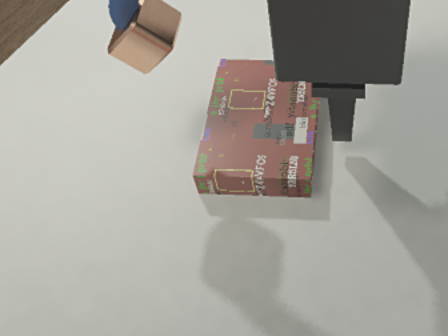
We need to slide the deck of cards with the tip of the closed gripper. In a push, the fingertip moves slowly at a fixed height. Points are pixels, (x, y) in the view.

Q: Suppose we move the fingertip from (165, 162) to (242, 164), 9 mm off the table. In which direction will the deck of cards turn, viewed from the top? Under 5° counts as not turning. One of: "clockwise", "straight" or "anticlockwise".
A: anticlockwise
